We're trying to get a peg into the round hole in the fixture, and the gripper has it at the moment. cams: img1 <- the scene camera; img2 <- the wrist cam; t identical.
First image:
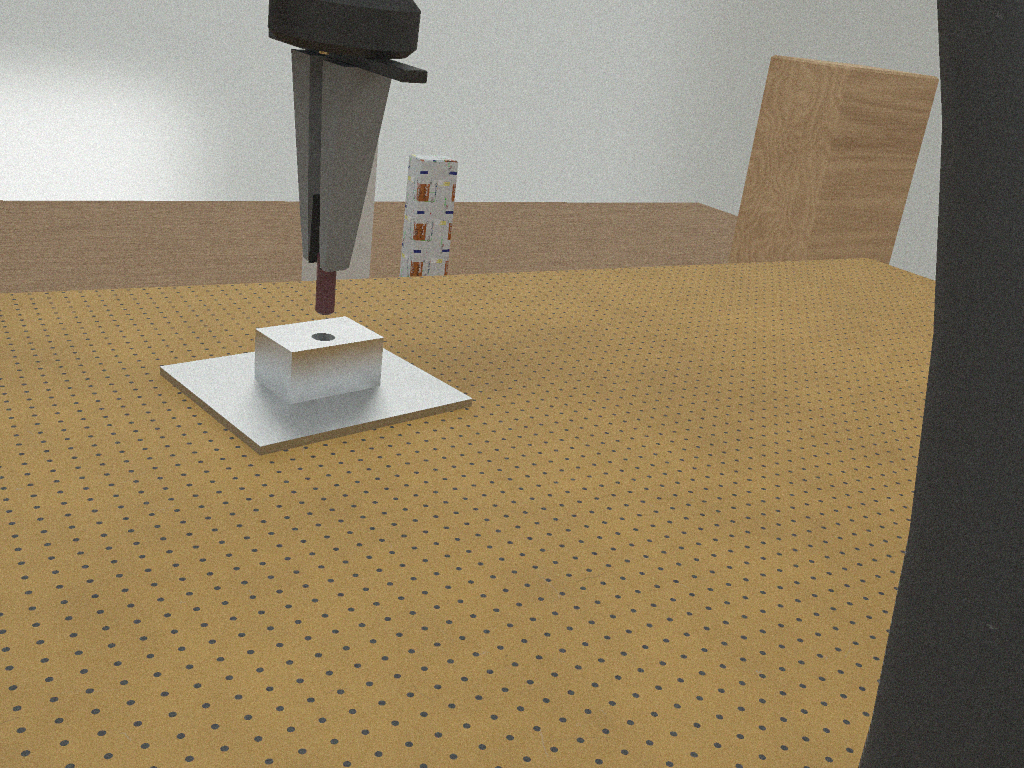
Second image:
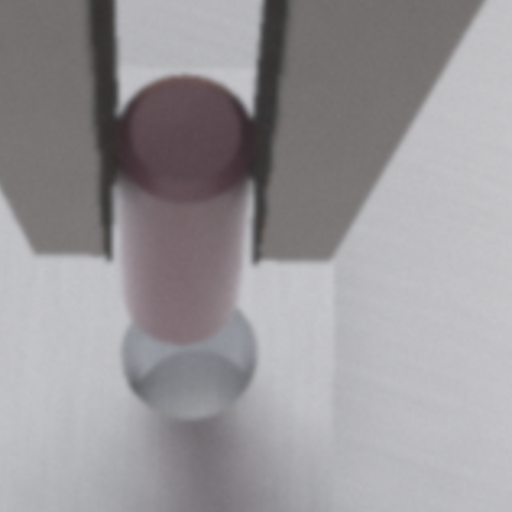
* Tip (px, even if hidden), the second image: (180, 293)
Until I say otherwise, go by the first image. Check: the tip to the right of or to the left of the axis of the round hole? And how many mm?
0 mm
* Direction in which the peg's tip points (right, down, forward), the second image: [-0.01, 0.37, 0.93]
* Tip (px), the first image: (324, 312)
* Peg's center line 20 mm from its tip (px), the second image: (183, 211)
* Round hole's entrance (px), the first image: (323, 337)
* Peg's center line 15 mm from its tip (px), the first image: (325, 287)
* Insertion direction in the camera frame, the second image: [0.04, 0.41, 0.91]
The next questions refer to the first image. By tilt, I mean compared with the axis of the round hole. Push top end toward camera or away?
away
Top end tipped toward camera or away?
toward
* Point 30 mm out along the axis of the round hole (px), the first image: (325, 287)
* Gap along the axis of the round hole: 15 mm
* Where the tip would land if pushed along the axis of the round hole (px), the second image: (187, 351)
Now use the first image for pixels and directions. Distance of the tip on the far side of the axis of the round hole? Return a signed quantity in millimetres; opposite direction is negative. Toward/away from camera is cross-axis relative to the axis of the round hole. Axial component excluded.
0
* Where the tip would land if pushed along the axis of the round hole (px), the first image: (323, 336)
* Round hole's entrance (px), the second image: (189, 353)
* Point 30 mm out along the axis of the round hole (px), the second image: (175, 228)
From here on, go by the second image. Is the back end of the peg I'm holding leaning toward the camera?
Yes.
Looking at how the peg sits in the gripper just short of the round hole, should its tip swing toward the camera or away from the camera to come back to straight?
Its tip should swing 3° toward the camera.
